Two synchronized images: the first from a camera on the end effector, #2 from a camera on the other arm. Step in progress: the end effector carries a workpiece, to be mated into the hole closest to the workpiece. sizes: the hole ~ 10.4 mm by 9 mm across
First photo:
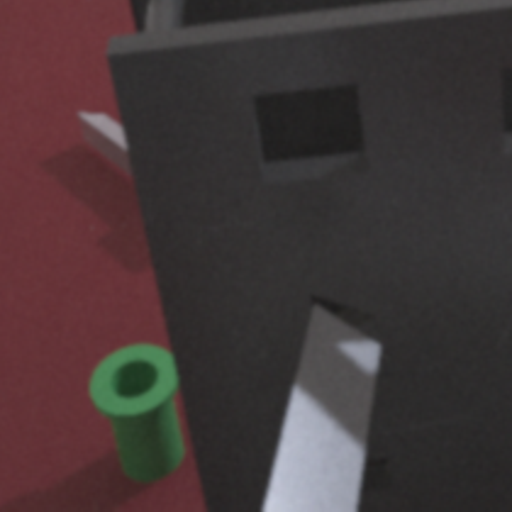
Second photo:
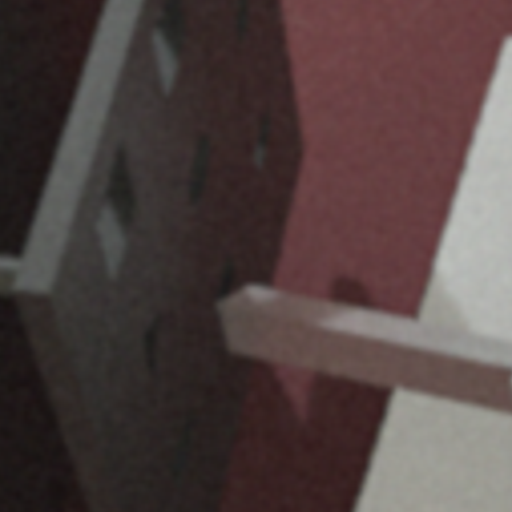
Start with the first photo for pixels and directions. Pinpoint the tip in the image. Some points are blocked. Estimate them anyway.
[336, 336]

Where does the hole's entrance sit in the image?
[335, 319]

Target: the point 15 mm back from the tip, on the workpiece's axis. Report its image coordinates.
[318, 419]

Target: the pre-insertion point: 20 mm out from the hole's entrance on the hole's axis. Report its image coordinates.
[346, 433]

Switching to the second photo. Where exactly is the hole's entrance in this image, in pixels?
[152, 340]

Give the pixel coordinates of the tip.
[229, 312]

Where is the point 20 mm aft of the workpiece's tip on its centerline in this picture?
[354, 340]

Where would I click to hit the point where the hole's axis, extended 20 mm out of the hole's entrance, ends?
[283, 354]

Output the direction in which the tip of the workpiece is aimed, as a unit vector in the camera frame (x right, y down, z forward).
[-0.92, -0.16, 0.35]

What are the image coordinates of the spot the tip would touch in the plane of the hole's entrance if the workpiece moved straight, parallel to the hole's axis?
[142, 303]

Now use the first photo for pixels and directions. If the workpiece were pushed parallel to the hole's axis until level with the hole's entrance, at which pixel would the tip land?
[329, 268]

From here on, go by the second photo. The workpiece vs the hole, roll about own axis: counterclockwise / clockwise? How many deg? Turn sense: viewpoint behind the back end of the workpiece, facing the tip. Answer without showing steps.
7.9° clockwise

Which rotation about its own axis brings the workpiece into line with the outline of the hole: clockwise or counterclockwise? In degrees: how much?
7.9° counterclockwise

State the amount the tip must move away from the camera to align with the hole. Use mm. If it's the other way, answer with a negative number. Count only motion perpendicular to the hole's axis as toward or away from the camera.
8

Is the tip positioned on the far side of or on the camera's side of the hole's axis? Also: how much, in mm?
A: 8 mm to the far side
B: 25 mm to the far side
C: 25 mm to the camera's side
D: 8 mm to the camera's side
D

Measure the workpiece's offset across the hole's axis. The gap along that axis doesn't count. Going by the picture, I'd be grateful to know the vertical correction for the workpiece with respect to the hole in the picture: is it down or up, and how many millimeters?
Down, 5 mm

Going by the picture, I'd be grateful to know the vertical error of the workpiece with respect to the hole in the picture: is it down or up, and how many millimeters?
Up, 5 mm

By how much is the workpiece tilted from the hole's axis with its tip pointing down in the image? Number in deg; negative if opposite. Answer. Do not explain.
-6.0

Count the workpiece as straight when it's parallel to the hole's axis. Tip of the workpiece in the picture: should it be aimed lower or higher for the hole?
lower

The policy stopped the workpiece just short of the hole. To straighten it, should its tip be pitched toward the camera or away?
Its tip should be pitched toward the camera.

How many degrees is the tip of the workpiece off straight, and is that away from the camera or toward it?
11.7°, away from the camera

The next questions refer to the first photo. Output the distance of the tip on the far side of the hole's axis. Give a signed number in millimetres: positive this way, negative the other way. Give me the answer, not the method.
-10

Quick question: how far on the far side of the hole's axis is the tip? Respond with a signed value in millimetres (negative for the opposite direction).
-10
